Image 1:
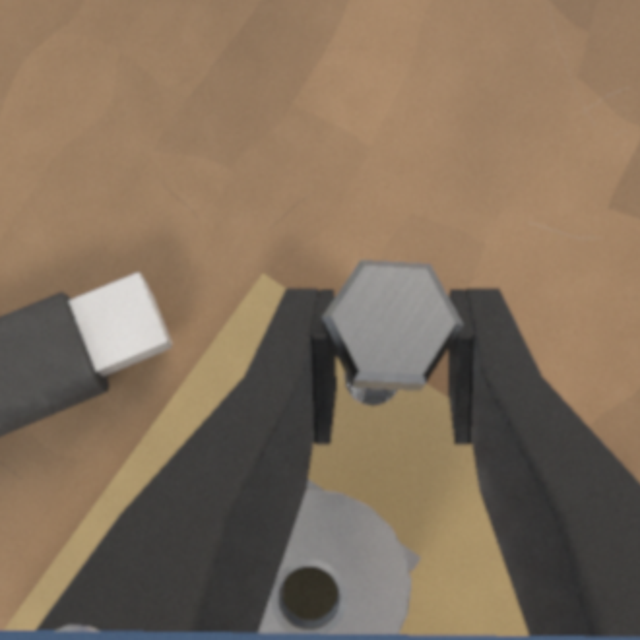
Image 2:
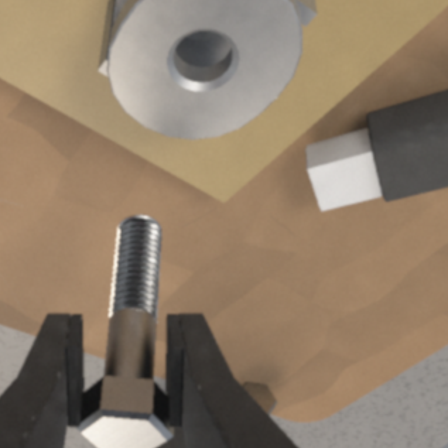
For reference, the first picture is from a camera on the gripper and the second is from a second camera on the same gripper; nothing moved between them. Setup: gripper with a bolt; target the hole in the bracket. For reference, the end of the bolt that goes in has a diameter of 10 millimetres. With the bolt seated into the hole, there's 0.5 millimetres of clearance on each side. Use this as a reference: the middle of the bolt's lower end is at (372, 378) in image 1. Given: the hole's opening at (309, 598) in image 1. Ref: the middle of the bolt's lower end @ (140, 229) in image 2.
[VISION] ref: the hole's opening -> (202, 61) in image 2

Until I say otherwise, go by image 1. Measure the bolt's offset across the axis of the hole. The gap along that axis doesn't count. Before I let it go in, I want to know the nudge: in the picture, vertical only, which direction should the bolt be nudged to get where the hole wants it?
Down

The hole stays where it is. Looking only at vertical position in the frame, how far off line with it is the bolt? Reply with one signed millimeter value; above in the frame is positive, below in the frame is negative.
+38 mm

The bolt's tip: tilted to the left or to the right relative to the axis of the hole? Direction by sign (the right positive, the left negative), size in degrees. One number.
-0.1

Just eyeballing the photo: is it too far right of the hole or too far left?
It's too far right.

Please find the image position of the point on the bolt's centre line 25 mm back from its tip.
(380, 355)

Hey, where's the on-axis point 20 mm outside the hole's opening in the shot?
(307, 607)

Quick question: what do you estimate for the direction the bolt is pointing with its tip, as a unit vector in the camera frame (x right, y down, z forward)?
[-0.03, 0.21, 0.98]

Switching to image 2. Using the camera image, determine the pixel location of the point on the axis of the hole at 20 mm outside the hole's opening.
(202, 132)

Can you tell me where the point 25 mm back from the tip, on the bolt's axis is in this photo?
(133, 319)

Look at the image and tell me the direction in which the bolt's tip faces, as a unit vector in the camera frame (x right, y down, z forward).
[0.09, -0.81, 0.58]

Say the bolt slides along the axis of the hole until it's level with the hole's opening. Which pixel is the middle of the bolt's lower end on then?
(141, 204)

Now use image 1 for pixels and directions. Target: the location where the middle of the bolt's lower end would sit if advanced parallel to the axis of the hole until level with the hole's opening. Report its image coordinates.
(370, 384)

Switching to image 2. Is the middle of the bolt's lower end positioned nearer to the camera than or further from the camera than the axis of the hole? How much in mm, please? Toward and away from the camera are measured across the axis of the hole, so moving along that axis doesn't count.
Further, 38 mm

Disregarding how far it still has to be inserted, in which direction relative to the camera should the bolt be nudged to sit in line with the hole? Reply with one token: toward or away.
toward
